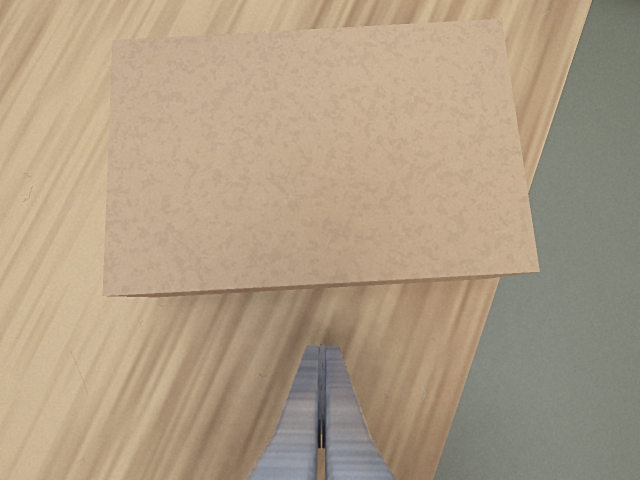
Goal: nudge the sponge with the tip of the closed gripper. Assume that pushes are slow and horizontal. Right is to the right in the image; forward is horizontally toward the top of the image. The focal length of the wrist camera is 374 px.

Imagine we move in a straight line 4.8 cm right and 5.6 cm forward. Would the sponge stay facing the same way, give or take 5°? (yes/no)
no

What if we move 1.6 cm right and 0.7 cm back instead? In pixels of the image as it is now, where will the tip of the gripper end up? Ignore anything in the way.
(381, 387)

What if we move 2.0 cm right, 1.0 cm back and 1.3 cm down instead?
(388, 386)

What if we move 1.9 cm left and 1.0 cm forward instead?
(254, 322)

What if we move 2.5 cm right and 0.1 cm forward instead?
(411, 354)
